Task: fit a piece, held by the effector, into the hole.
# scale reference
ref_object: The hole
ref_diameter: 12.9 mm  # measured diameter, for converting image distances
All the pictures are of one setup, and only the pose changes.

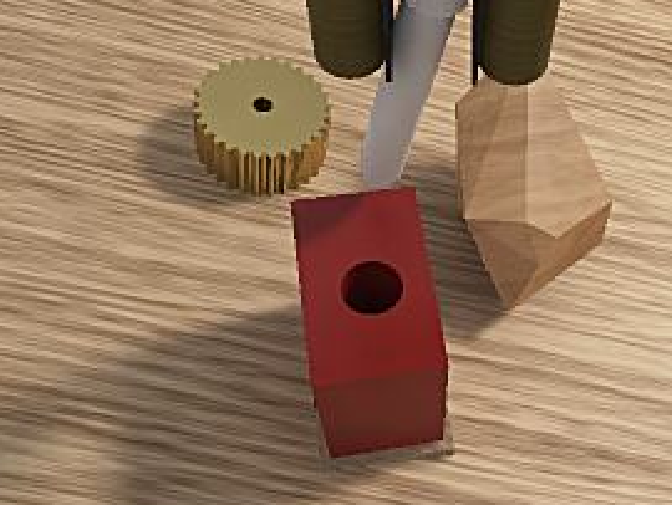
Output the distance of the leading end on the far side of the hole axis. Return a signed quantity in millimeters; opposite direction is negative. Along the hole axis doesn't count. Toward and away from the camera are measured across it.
24

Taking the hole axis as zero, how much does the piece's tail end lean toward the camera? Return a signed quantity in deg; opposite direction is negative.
5

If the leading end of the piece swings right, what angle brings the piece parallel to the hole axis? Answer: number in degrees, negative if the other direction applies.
11
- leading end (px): [374, 185]

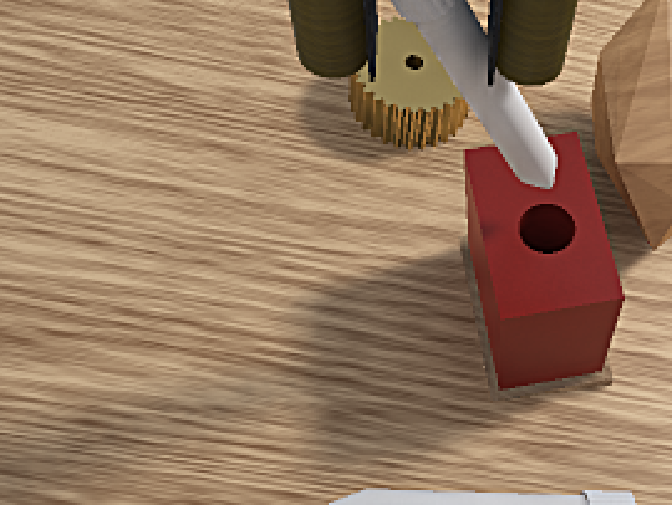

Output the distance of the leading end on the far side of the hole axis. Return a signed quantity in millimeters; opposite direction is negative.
5

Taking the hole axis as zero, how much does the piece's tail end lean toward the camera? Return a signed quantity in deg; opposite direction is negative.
3

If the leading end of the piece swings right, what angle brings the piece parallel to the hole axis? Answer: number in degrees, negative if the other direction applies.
-21
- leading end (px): [547, 184]
